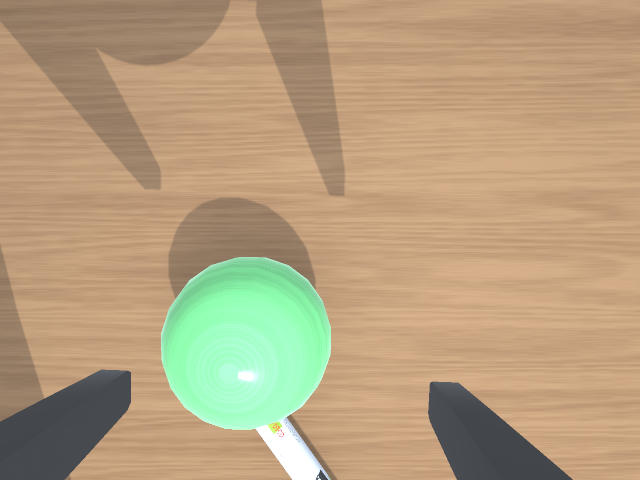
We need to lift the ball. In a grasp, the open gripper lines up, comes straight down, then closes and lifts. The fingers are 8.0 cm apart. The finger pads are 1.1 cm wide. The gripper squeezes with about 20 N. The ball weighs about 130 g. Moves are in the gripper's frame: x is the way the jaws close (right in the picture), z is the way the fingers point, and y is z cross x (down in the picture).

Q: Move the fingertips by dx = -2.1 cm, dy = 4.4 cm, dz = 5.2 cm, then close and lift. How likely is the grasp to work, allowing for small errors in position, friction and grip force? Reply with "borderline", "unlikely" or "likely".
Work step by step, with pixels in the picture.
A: Open fingertips: (145, 429) and (337, 436)
Their height above the table: 5.3 cm
Way in: clear.
The fingers overlap it by 0.6 cm from their tips.
They meet a corner or a slope.
That's too steep for friction to hold.
Answer: unlikely
